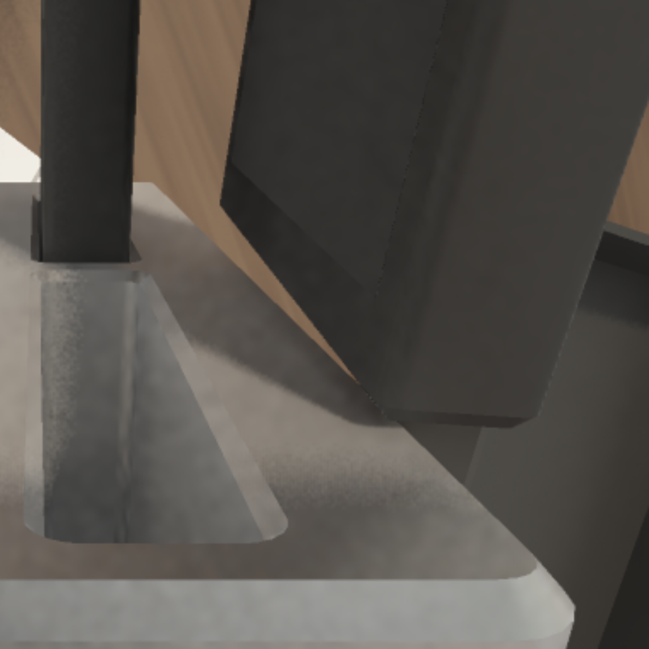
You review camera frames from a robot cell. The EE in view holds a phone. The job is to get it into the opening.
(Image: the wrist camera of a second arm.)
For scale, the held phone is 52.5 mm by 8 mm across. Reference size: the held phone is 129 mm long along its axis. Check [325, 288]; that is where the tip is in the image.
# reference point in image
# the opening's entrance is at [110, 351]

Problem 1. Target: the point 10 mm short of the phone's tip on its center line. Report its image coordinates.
[358, 135]
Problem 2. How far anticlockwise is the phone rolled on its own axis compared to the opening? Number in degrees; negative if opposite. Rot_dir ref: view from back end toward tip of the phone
-1
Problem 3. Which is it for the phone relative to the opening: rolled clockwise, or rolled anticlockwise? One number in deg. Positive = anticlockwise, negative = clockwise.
-1
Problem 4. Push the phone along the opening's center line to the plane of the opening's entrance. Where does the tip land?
[321, 313]
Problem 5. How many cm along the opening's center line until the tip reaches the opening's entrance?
0.18 cm
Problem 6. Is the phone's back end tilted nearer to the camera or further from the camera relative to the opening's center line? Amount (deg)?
3 degrees nearer
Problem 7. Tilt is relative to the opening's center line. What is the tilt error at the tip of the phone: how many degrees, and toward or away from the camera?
3° away from the camera
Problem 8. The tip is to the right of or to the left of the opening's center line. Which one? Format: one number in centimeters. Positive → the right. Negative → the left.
1.36
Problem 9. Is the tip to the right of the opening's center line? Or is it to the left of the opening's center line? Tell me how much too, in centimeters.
1.36 cm right
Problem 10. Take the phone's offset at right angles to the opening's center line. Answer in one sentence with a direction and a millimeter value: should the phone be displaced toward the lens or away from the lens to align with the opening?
It should be displaced 13.2 mm toward the lens.
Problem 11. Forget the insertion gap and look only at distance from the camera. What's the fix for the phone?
Move it toward the camera.
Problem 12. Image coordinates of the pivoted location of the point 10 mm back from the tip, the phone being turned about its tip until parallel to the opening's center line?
[345, 134]
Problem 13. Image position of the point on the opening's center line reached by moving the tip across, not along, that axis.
[111, 322]
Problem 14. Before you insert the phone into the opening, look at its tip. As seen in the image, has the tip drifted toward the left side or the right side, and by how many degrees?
The left side, 4 degrees
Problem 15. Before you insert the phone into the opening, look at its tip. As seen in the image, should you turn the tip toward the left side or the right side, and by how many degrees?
The right side, 4 degrees
